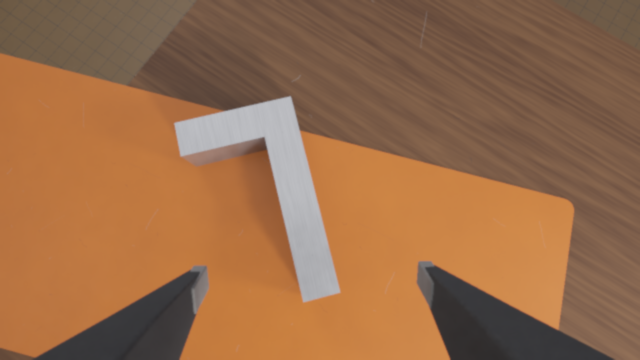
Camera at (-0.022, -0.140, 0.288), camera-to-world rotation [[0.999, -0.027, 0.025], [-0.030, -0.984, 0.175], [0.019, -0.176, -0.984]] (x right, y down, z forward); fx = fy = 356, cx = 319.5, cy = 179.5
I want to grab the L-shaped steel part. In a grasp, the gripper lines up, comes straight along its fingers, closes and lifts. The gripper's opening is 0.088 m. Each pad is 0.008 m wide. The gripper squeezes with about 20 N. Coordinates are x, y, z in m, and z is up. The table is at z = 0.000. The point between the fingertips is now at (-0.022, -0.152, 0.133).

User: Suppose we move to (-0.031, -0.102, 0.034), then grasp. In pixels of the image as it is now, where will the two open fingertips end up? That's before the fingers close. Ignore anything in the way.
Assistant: (238, 191) and (360, 189)

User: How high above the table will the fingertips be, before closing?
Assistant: 0.034 m

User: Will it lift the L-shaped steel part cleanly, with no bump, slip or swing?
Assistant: No.

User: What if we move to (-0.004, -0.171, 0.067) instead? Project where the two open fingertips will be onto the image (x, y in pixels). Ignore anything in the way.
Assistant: (271, 298) and (418, 294)

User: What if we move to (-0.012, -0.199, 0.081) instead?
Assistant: (253, 356) and (415, 352)

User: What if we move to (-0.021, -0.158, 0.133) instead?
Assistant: (211, 290) and (420, 285)

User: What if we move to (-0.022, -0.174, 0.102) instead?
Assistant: (225, 315) and (402, 311)
